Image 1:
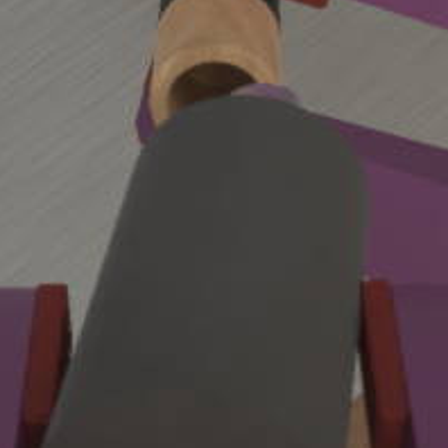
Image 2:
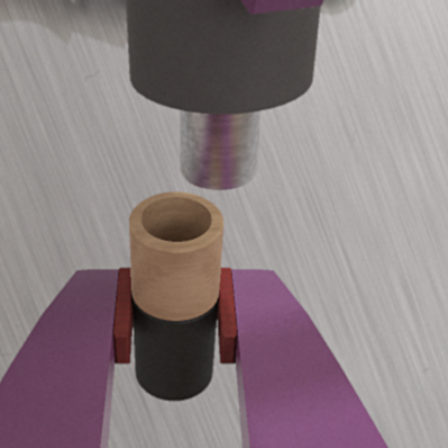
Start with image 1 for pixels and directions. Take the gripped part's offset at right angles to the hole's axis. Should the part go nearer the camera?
No
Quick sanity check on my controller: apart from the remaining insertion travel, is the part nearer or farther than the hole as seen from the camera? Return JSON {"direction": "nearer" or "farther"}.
{"direction": "nearer"}
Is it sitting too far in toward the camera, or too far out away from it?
Too far in toward the camera
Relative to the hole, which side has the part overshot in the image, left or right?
Right
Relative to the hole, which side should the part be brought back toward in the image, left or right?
Left
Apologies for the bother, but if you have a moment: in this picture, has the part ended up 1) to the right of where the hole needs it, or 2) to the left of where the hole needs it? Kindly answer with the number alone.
1
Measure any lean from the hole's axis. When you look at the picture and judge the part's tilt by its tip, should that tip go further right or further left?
The tip should go further left.
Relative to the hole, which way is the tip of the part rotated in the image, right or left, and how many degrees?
Right, 6 degrees
